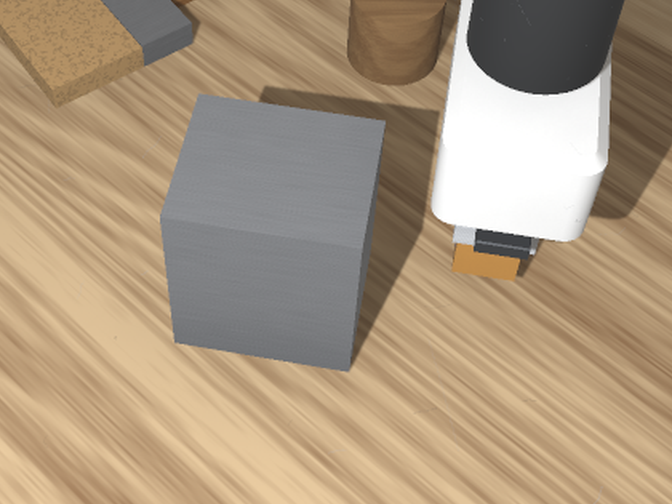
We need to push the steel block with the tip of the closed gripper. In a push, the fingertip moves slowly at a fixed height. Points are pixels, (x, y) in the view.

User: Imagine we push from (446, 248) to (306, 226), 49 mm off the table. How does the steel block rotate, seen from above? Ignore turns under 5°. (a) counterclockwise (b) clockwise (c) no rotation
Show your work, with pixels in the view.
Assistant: In the view, it goes mostly left.
The center of mass is at (275, 236). Projected to the push's height, it's at (275, 221).
The push's line passes through the center of mass.
Pushing left, through the center of mass, slides it with almost no turn.
Answer: c
